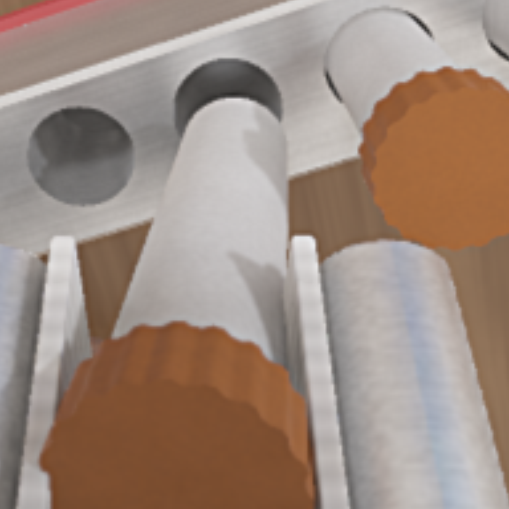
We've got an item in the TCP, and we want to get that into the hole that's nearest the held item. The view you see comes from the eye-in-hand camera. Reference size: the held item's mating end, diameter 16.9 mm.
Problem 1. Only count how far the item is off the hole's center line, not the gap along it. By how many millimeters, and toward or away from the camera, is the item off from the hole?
3.4 mm away from the camera.
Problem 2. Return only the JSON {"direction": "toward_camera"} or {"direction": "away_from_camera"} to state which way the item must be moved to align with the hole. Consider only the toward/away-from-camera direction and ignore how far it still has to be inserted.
{"direction": "toward_camera"}
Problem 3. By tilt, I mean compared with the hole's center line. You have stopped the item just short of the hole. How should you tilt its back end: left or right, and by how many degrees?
Right, 6°
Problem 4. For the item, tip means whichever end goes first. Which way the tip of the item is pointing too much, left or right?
It points too much to the right.
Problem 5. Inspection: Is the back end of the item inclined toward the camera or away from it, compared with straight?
The back end is inclined 4° toward the camera.
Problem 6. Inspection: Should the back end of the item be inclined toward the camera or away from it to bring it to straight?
The back end should be inclined 4° away from the camera.
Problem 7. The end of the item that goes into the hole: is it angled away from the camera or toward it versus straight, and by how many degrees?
Away from the camera, 4°
